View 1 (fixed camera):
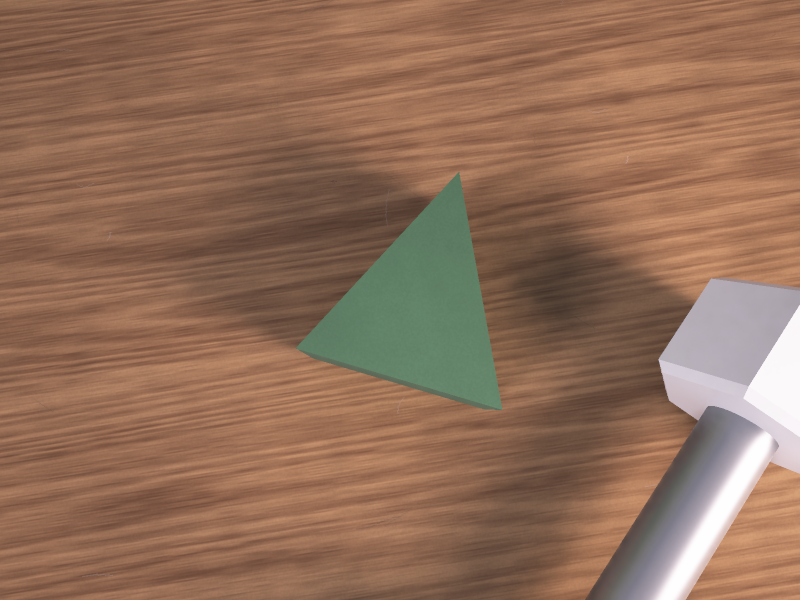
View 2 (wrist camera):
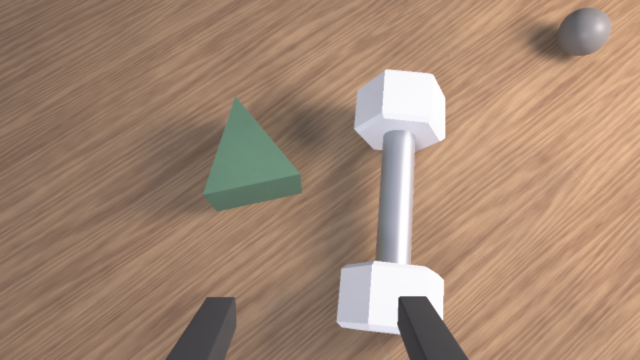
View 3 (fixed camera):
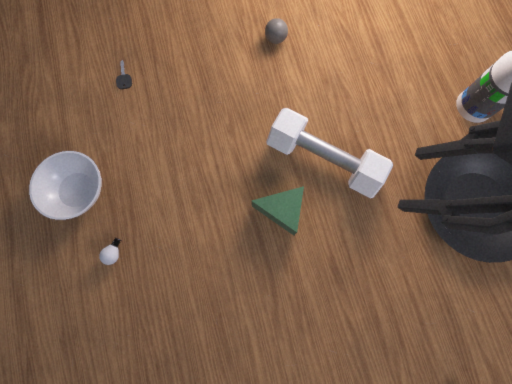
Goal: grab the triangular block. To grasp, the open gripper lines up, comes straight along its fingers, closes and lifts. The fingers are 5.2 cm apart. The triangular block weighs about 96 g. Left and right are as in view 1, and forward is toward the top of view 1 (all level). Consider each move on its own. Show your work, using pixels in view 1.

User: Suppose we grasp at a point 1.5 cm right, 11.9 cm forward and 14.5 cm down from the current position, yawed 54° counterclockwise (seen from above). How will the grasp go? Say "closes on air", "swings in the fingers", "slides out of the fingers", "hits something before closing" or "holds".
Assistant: Open fingertips: (358, 358) and (497, 293)
Their height above the table: 3.3 cm
Way in: a finger hits the triangular block at (360, 366).
Answer: hits something before closing

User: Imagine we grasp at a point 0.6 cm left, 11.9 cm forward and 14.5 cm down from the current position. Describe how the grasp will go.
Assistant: Open fingertips: (299, 289) and (432, 364)
Their height above the table: 3.3 cm
Way in: a finger hits the triangular block at (421, 385).
Answer: A finger hits the triangular block on the way in.
